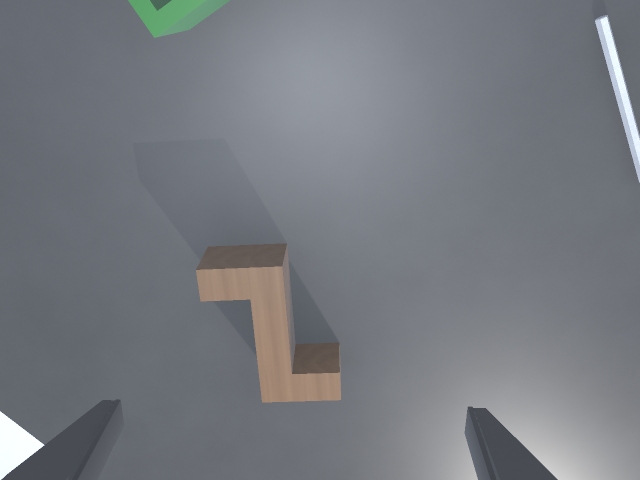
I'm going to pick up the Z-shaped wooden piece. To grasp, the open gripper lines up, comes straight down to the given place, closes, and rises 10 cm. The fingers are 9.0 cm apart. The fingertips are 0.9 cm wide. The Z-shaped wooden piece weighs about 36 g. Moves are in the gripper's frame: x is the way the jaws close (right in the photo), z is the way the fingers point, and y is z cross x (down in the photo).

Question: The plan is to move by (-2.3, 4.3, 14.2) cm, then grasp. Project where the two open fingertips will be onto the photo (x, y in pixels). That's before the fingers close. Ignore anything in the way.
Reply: (179, 302) and (356, 305)

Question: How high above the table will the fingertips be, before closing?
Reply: 1.3 cm

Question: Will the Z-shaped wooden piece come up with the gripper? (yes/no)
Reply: yes

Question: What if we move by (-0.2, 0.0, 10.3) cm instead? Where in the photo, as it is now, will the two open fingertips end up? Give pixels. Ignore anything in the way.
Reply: (198, 255) and (411, 258)

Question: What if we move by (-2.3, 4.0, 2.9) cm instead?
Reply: (96, 453) and (366, 460)

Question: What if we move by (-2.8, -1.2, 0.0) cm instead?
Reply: (9, 372) and (359, 379)
